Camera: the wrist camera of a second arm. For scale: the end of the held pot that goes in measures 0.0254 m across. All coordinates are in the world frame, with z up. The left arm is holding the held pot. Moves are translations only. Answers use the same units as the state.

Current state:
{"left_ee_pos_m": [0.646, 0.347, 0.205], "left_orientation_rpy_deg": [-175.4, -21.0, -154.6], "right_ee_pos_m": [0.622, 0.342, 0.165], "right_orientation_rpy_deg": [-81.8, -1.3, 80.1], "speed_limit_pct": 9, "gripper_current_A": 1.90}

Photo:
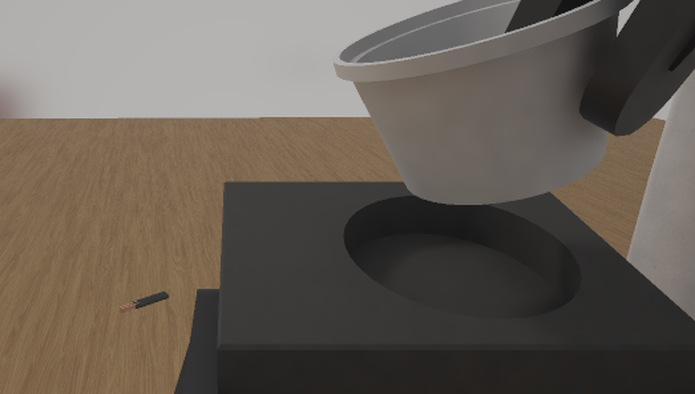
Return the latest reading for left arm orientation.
[-175.4, -21.0, -154.6]
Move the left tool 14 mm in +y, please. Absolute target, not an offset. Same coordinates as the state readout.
[0.646, 0.361, 0.205]
